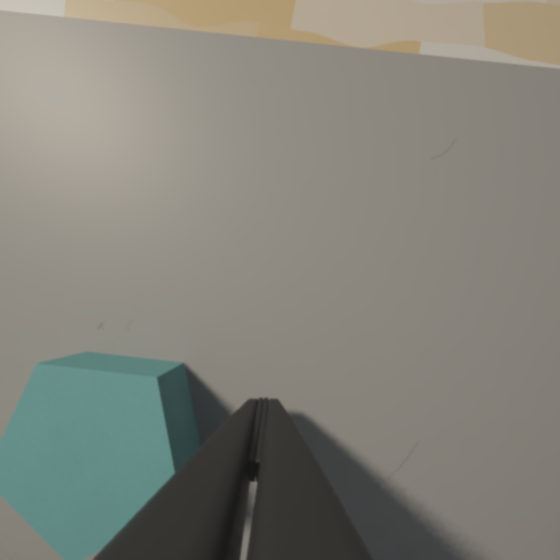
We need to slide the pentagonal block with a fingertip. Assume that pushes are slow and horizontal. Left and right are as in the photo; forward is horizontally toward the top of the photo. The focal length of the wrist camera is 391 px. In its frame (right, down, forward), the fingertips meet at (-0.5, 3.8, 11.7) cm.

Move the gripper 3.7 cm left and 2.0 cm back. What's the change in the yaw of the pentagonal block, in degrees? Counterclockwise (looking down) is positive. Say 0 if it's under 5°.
-42
